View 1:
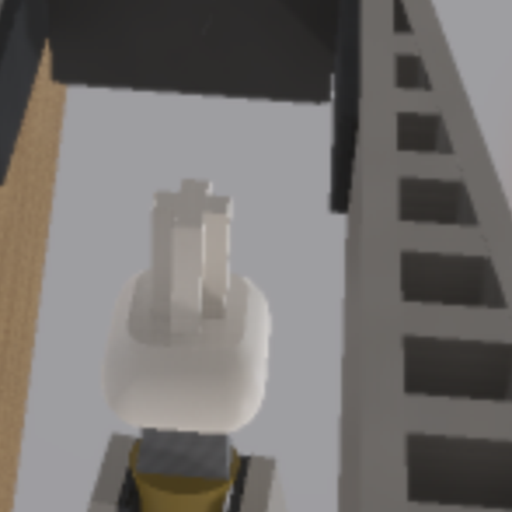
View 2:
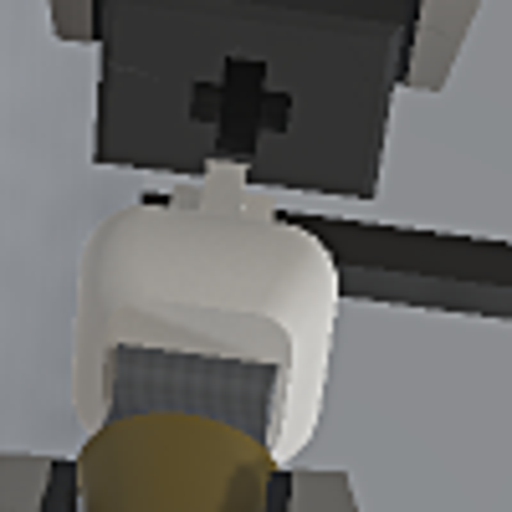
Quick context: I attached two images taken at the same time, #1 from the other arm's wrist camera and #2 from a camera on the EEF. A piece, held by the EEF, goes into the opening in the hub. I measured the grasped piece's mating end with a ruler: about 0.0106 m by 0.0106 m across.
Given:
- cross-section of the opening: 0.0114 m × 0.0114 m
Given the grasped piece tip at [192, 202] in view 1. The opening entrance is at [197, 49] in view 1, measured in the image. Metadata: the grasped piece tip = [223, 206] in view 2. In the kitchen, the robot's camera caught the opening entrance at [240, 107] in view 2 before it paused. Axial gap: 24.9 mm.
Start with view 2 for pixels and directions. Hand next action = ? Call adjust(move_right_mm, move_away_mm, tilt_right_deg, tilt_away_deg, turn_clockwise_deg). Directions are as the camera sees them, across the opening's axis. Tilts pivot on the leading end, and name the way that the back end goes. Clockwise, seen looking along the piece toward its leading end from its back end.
adjust(0.1, -0.3, 0, 0, 0)
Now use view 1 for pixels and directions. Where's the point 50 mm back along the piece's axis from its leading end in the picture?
[184, 455]
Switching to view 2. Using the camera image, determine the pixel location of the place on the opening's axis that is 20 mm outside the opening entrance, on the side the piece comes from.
[228, 184]
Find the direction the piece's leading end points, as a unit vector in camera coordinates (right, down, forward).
[0.05, -0.61, 0.79]
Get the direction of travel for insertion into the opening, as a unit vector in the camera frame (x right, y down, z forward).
[0.05, -0.61, 0.79]
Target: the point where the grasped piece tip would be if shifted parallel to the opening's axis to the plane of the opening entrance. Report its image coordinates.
[238, 109]
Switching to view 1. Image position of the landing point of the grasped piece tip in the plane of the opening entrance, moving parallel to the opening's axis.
[196, 48]
